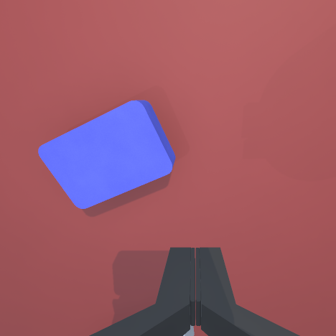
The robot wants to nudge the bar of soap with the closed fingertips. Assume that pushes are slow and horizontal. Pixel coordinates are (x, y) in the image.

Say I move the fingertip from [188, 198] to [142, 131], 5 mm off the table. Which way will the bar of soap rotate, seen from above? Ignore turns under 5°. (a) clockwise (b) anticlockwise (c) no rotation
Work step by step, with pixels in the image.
In the image, it goes mostly up.
The center of mass is at [112, 155].
The push's line passes right of the center of mass.
Pushing up, right of the center of mass, turns it counterclockwise.
Answer: b
